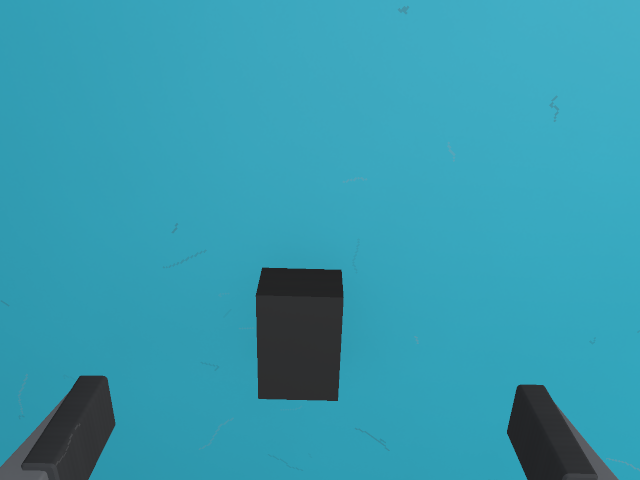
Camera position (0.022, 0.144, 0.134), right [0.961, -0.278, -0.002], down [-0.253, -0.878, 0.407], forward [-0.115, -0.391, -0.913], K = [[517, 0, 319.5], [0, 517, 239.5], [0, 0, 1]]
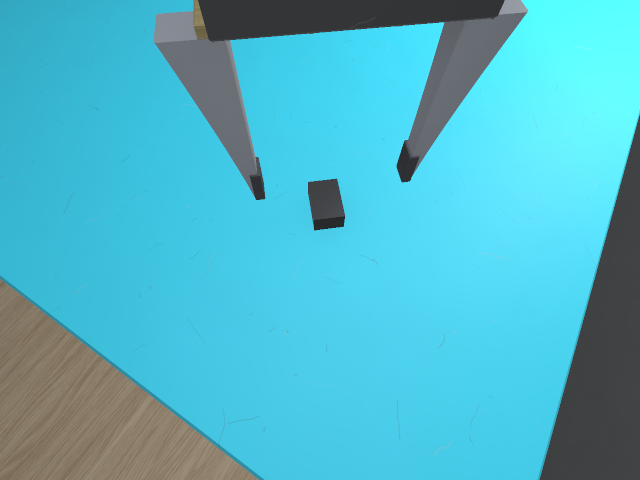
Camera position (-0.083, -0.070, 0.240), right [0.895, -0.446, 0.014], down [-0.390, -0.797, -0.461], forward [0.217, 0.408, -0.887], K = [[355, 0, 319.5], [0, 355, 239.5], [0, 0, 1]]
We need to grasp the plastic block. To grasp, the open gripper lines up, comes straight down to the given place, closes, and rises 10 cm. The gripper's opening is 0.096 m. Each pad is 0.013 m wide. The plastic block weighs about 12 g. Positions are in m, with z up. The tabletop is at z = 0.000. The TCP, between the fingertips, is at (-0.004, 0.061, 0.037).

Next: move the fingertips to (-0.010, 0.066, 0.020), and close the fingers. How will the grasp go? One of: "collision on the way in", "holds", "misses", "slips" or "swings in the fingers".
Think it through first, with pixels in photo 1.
Open fingertips: (109, 348) and (468, 356)
Their height above the table: 0.020 m
Way in: clear.
Between the pads: nothing. They close 0.004 m short of it.
Answer: misses
